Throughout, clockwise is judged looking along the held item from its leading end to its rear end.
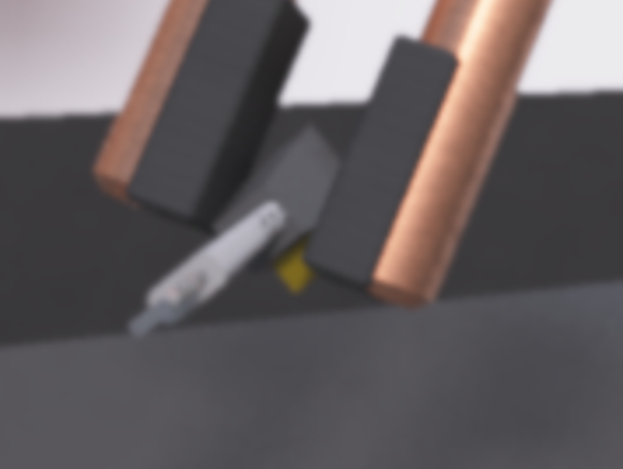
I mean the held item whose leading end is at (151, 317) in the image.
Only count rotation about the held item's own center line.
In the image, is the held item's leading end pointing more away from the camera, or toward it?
Toward
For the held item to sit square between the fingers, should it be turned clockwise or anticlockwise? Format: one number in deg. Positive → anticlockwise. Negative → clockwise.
31
